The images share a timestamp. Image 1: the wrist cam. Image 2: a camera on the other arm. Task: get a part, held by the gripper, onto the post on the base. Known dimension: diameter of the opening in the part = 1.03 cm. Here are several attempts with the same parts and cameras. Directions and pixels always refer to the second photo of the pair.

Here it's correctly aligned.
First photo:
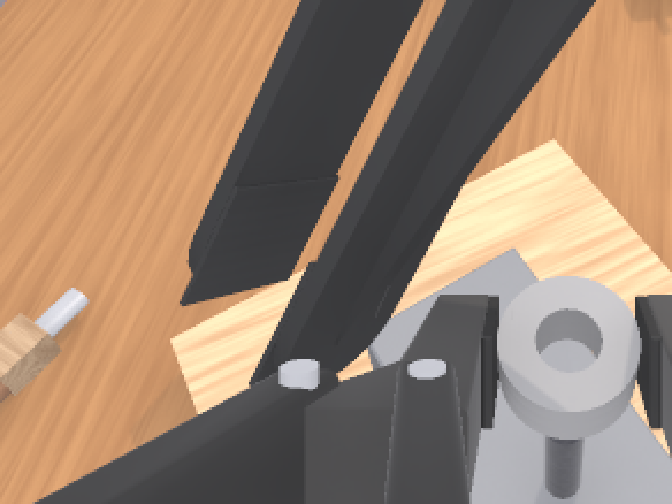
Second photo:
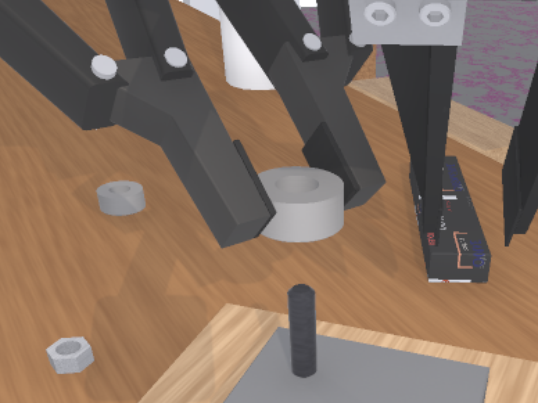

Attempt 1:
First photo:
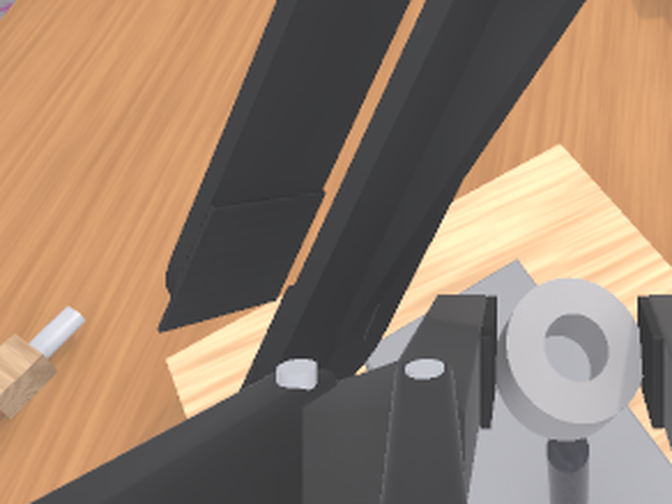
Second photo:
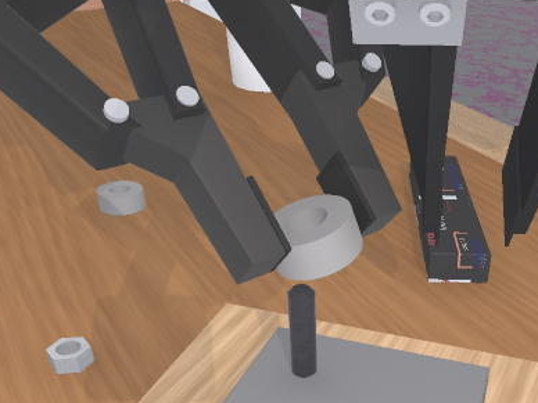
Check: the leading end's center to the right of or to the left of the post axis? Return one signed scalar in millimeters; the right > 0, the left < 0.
5
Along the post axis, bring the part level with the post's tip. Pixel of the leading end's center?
x=320, y=299

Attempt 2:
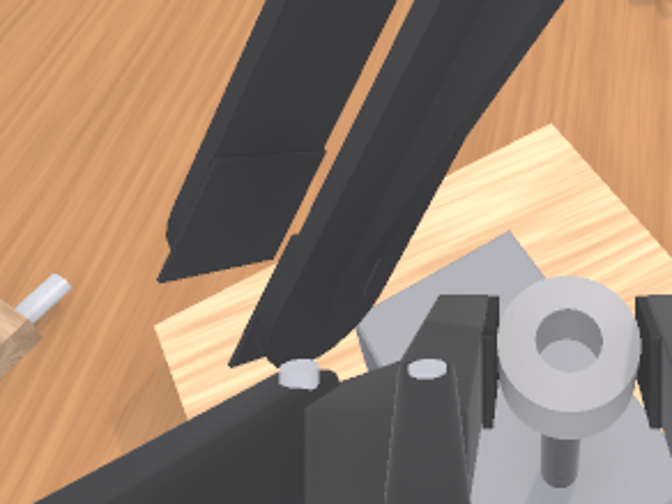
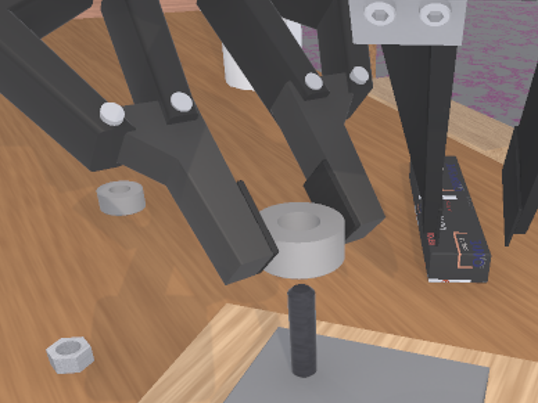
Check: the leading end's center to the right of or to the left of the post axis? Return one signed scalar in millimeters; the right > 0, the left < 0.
0
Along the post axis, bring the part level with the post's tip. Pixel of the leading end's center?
x=301, y=291

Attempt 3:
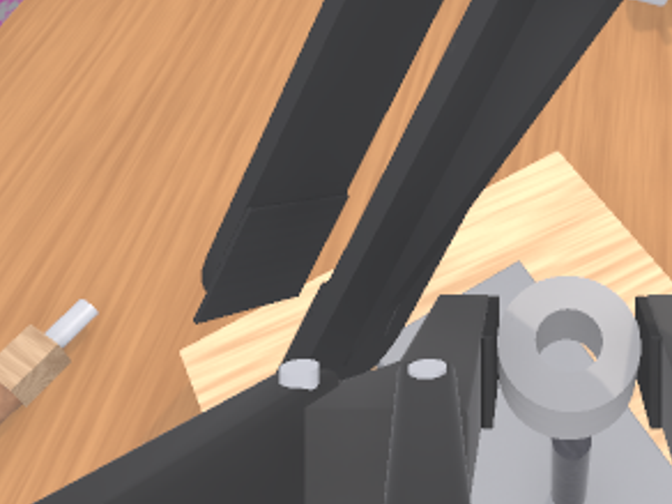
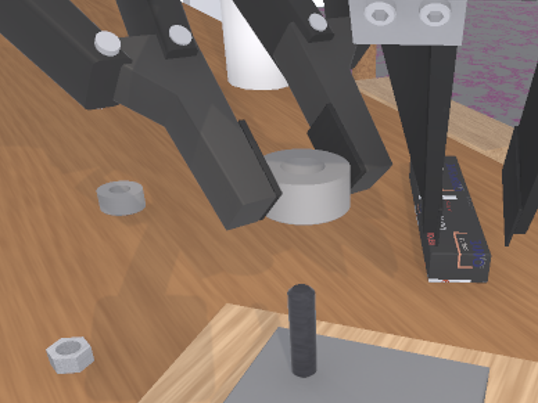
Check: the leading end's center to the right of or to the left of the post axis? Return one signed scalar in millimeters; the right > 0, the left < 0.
2
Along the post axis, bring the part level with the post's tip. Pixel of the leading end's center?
x=307, y=288
